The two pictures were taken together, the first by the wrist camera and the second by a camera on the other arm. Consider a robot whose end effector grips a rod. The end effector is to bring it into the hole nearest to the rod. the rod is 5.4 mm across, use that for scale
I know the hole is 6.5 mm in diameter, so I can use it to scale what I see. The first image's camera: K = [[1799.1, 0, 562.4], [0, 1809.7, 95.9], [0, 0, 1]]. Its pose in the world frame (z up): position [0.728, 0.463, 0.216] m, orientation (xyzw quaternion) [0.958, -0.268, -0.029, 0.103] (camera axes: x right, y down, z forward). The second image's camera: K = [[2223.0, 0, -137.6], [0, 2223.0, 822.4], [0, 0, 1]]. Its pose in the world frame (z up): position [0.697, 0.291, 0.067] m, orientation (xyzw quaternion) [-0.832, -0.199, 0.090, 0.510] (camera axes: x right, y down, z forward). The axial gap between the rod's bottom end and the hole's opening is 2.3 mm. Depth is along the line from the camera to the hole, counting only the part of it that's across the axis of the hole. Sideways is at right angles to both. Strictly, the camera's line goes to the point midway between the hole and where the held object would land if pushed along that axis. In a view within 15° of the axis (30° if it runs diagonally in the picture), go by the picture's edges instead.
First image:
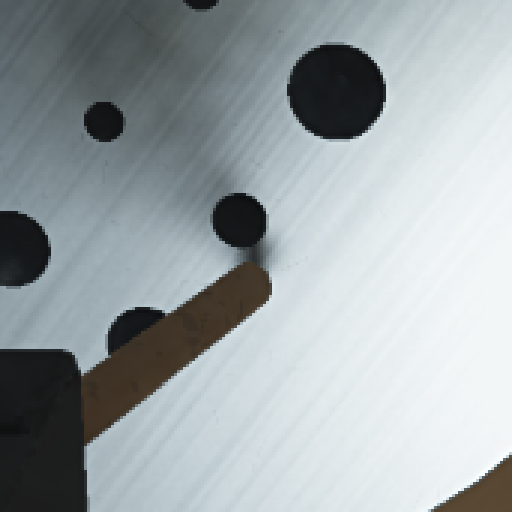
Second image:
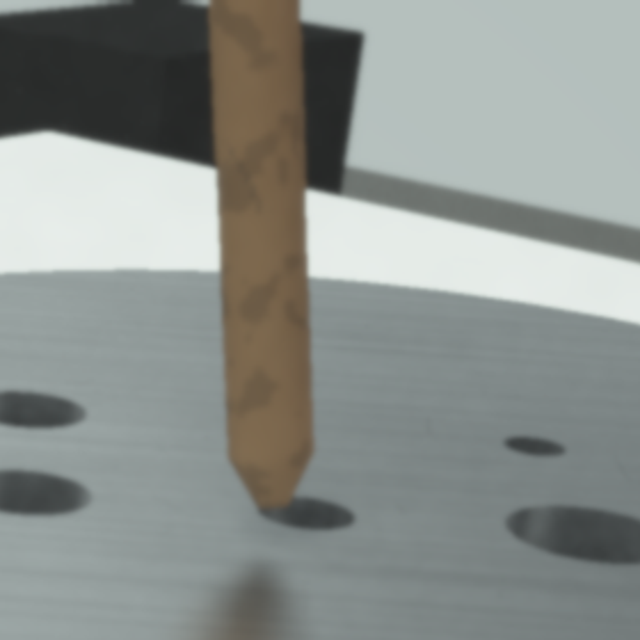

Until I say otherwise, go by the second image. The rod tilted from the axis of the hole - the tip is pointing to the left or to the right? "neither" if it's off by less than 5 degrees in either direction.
Right
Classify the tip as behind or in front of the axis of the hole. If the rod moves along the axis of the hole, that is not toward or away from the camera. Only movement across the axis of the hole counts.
In front
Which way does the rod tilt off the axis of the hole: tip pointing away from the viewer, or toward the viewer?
Toward
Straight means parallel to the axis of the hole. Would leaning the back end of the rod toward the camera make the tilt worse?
No
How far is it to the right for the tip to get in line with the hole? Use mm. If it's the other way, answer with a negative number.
2.2
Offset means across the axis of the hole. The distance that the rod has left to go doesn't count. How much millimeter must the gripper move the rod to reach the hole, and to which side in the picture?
2.2 mm to the right
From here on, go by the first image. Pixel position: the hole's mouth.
(239, 220)
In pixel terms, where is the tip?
(261, 276)
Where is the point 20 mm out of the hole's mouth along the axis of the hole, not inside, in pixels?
(205, 275)
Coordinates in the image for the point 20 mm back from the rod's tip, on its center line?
(183, 335)
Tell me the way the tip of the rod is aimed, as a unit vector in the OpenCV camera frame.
[0.25, -0.21, 0.95]
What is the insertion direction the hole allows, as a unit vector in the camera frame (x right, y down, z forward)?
[0.00, -0.21, 0.98]
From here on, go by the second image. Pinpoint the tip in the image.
(272, 505)
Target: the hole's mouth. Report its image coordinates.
(306, 513)
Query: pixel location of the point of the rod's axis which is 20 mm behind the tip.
(260, 181)
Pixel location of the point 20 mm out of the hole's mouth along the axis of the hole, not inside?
(352, 209)
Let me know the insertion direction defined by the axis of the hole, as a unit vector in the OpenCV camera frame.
[-0.05, 0.88, 0.46]
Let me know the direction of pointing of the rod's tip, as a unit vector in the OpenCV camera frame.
[0.09, 0.96, 0.27]
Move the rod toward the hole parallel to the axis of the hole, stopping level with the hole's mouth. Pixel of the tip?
(267, 539)
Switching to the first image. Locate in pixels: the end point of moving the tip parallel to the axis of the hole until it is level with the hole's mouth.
(265, 270)
